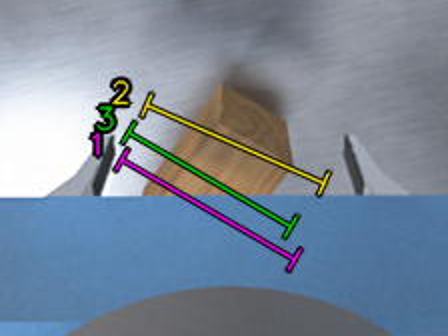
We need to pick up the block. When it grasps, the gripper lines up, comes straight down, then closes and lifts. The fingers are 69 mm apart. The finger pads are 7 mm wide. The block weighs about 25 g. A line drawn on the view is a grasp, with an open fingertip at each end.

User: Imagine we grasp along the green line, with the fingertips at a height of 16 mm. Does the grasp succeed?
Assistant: Yes.
